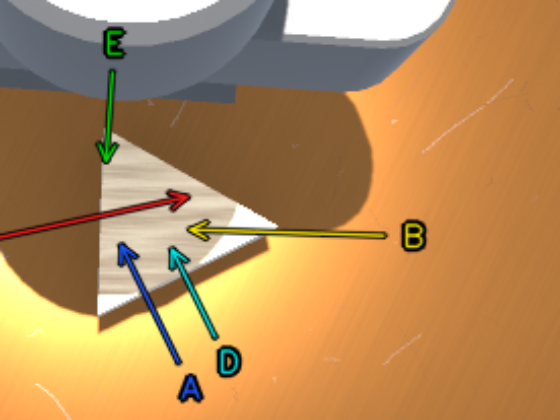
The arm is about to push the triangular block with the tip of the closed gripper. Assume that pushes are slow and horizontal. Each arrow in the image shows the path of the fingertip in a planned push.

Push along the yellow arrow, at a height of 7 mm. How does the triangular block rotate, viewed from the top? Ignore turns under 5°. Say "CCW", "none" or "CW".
none
